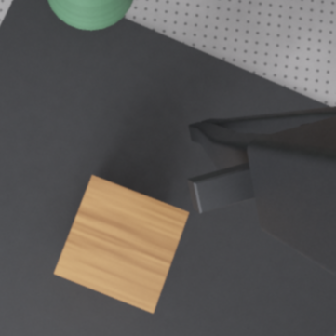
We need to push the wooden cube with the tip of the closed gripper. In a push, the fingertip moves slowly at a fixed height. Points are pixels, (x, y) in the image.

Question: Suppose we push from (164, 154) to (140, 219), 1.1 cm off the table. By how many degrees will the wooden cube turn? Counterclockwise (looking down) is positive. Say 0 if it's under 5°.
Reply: -28
